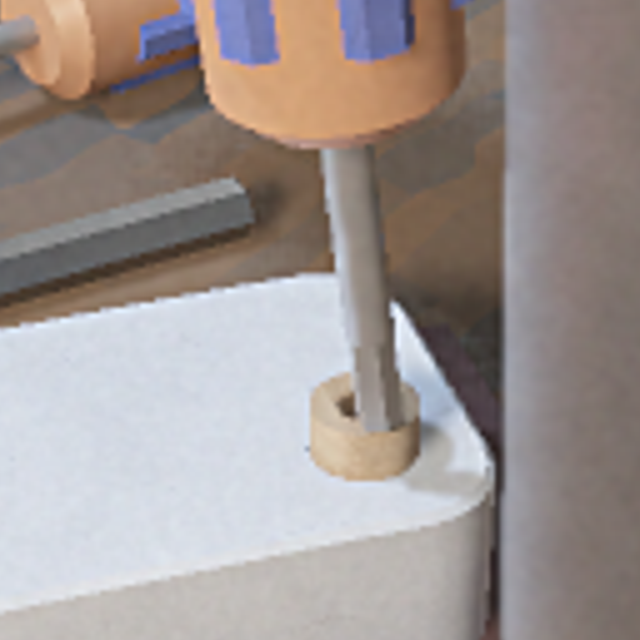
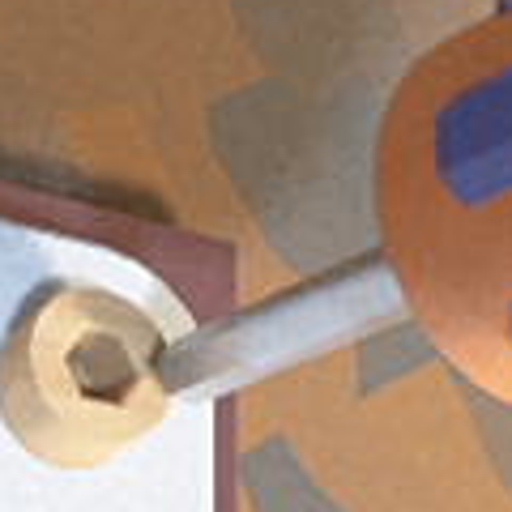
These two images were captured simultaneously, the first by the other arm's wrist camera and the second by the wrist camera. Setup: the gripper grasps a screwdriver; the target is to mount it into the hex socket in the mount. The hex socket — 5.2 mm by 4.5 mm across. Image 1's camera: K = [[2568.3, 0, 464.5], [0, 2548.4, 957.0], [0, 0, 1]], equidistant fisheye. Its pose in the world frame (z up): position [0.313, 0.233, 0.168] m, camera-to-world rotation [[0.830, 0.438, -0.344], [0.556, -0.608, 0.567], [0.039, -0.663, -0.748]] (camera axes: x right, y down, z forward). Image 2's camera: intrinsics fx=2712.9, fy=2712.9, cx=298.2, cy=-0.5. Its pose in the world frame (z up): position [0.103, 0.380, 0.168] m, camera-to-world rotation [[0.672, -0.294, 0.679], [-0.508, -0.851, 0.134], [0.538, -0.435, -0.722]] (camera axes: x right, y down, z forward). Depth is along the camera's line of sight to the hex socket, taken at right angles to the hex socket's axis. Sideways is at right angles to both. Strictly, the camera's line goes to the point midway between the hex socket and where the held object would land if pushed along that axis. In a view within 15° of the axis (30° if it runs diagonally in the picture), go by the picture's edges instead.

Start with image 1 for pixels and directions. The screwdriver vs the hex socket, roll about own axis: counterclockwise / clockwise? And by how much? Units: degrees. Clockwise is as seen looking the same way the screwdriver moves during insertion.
2 degrees clockwise

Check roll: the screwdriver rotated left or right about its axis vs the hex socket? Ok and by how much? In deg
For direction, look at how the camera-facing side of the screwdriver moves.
2 degrees left

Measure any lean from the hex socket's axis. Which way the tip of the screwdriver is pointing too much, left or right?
It points too much to the right.

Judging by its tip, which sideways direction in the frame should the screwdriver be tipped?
Left

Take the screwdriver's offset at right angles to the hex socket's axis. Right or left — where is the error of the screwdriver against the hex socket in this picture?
Right

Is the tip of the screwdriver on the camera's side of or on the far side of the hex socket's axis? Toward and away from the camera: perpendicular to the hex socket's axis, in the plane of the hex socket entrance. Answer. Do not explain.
camera's side

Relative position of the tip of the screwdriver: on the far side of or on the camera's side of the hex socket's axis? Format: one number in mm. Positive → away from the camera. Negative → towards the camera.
-5

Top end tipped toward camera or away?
toward

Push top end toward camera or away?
away
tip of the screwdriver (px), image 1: [380, 420]
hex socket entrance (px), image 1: [365, 402]
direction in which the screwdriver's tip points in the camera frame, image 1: [0.07, 0.63, 0.77]
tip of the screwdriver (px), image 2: [182, 373]
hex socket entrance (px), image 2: [103, 363]
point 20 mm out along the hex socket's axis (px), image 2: [273, 245]
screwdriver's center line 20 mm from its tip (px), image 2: [357, 296]
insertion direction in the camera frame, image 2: [-0.54, 0.44, 0.72]
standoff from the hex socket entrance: 1 mm
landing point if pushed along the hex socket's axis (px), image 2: [170, 381]
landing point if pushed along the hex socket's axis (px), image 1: [380, 433]
